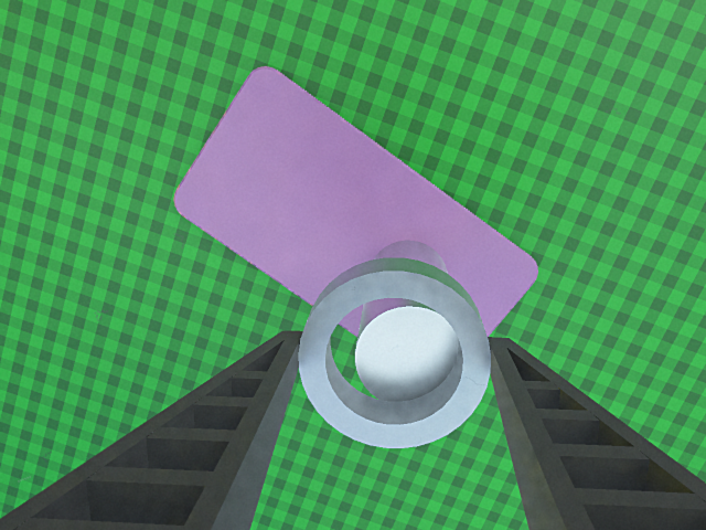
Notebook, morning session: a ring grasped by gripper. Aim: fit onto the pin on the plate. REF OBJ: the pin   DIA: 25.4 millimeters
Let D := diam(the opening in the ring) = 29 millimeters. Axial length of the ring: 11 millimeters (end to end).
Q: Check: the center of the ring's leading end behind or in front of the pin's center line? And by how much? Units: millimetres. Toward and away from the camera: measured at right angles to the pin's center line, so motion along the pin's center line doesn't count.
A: 4.3 mm in front
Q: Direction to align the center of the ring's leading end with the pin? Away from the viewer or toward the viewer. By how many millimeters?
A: 4.3 mm away
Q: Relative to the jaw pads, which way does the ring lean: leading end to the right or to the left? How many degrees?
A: 0°
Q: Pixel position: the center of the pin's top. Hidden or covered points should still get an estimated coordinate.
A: (410, 358)
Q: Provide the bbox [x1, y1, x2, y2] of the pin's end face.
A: [355, 306, 466, 409]
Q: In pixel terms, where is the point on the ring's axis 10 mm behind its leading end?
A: (393, 361)
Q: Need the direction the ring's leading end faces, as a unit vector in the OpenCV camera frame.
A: [0.07, -0.27, 0.96]
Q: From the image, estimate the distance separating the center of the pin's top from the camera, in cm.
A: 15.3 cm
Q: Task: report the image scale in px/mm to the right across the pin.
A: 4.4
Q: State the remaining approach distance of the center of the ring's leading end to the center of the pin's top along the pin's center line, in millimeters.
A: 1.1 mm
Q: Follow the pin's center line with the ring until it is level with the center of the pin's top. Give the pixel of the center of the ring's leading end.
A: (394, 341)
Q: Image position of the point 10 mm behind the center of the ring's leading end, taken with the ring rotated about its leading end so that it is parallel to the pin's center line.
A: (393, 361)
